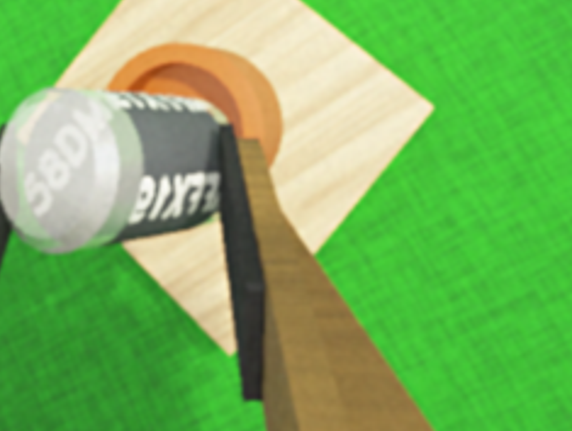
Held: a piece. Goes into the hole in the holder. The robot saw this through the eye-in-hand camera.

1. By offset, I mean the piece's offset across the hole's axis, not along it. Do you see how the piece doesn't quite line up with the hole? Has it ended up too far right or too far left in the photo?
It's ended up too far right.
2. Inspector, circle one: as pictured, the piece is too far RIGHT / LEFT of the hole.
Right
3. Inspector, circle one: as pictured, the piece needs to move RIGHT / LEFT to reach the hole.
Left
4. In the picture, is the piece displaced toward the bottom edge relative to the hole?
Yes
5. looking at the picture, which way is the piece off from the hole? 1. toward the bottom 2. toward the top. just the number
1
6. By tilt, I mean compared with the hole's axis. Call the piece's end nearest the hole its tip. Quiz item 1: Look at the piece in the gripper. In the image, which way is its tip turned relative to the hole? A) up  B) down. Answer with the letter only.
B
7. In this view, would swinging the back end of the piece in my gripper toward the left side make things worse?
Yes
